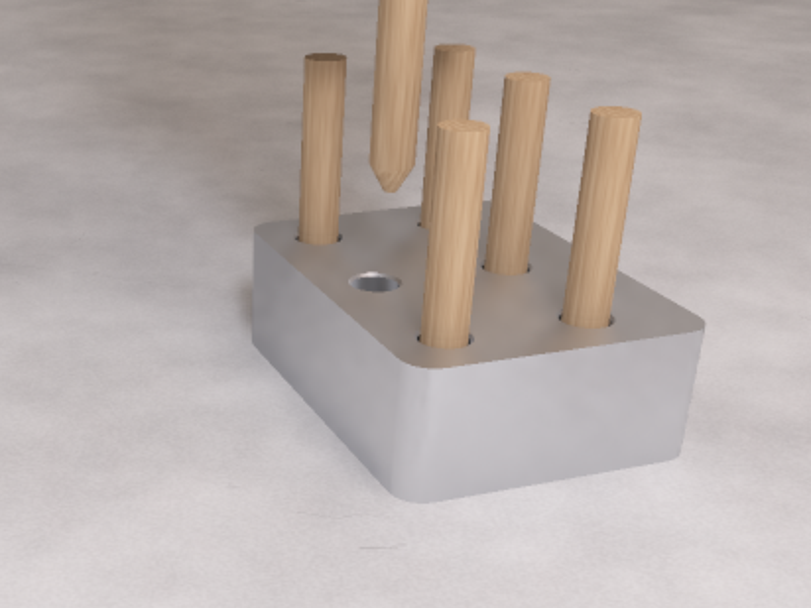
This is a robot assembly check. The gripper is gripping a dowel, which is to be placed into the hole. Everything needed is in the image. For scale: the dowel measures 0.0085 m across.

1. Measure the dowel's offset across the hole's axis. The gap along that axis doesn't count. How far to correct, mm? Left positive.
1.7 mm
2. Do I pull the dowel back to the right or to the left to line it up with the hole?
left
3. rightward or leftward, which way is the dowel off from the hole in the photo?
rightward
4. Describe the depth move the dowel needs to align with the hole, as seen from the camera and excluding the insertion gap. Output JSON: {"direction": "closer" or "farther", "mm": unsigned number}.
{"direction": "farther", "mm": 3.3}
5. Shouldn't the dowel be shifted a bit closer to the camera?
No
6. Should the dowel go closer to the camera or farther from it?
Farther
